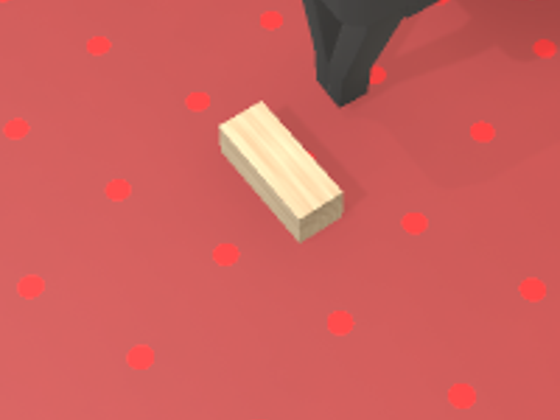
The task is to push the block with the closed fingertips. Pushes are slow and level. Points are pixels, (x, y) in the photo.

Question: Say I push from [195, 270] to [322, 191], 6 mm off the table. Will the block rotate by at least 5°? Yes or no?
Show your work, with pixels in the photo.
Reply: In the photo, it goes mostly right.
The center of mass is at [280, 171].
The push's line passes below the center of mass.
Pushing right, below the center of mass, turns it counterclockwise.
Answer: Yes
